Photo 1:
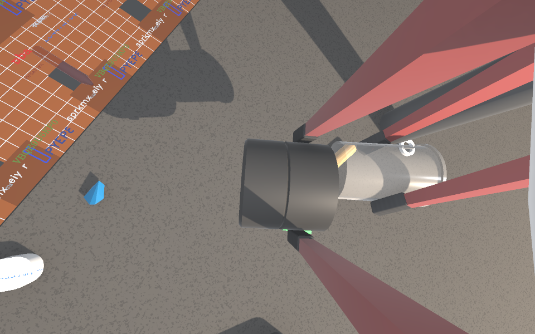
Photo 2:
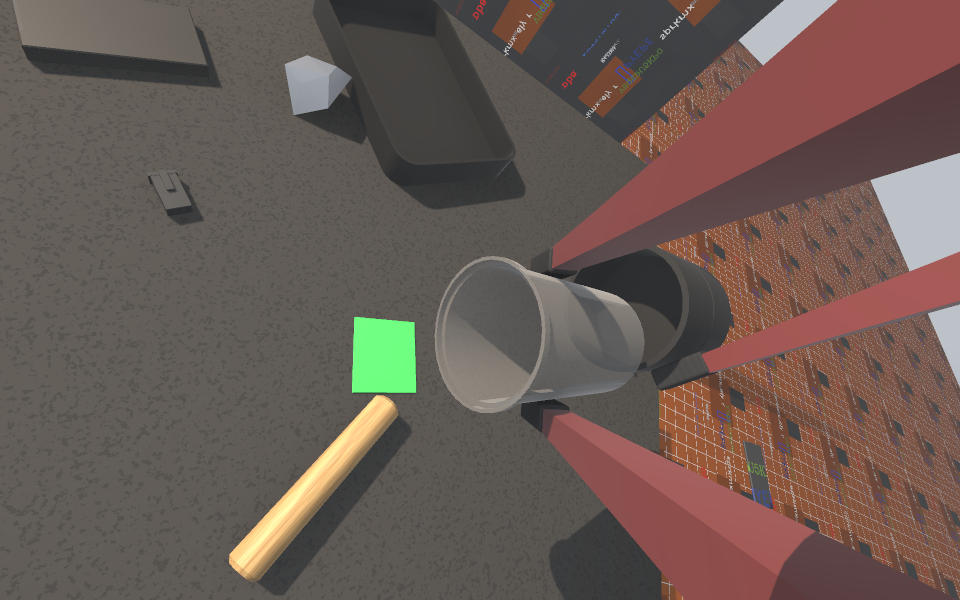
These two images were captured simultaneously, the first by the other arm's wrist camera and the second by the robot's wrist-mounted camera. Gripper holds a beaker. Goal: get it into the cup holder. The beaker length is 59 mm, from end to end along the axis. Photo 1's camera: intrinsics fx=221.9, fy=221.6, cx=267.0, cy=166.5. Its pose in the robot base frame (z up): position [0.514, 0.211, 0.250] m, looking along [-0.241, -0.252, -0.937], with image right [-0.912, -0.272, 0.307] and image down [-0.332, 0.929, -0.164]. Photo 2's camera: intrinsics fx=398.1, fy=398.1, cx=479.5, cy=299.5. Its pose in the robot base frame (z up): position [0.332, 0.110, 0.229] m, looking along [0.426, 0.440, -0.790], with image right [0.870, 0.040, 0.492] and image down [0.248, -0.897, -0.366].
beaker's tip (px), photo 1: (334, 169)
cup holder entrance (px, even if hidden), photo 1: (321, 187)
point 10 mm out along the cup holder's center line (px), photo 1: (337, 188)
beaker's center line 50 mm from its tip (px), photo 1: (406, 174)
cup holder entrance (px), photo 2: (618, 304)
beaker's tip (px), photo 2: (594, 341)
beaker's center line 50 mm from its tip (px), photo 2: (505, 334)
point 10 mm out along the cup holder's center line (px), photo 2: (605, 302)
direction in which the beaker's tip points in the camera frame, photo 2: [0.72, 0.11, 0.69]
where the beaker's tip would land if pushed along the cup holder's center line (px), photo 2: (610, 342)
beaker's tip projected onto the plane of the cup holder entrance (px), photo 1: (317, 168)
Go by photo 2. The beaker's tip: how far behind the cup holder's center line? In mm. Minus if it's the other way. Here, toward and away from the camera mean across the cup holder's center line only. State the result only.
1.4
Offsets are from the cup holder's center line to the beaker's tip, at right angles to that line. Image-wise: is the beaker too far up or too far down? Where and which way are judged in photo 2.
Too far down
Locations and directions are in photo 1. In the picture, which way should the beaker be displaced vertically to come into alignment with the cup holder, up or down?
Down
